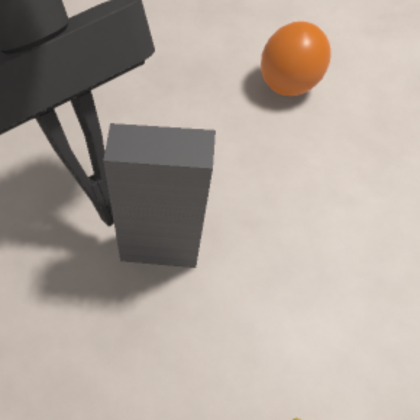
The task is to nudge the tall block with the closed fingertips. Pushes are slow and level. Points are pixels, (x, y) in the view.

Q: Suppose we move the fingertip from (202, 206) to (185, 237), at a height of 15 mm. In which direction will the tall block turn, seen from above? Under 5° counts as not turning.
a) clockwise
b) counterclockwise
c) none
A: a
